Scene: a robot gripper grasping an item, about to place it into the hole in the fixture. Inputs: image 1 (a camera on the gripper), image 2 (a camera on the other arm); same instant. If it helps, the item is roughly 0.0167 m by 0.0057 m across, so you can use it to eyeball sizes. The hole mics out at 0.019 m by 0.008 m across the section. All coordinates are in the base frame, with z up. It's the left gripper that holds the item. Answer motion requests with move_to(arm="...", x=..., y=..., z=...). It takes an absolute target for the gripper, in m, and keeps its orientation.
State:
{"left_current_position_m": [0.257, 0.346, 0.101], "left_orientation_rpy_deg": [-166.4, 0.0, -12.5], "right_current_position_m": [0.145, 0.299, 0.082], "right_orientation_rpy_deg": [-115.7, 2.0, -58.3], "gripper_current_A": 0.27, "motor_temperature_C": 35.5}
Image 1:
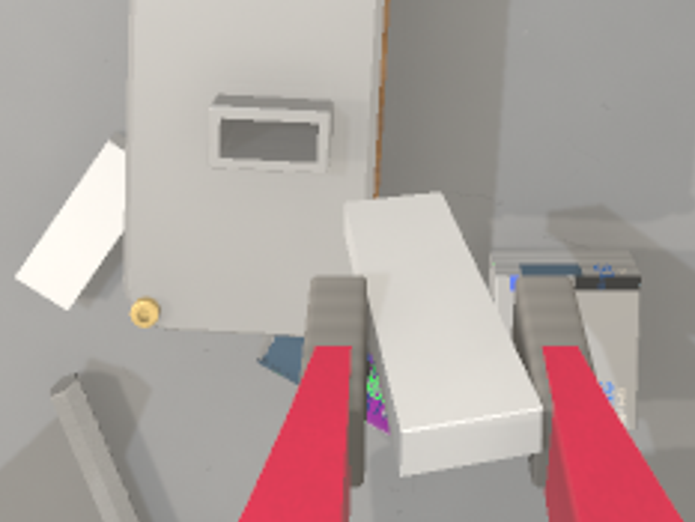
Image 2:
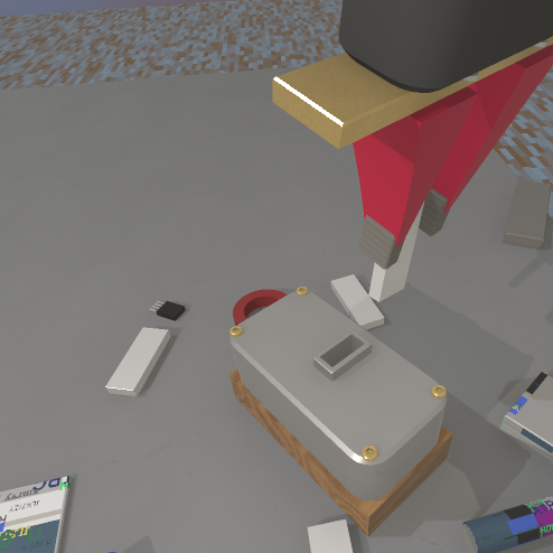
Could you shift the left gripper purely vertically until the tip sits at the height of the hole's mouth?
move_to(arm="left", x=0.257, y=0.346, z=0.082)

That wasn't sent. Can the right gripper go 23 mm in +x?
move_to(arm="right", x=0.168, y=0.299, z=0.082)
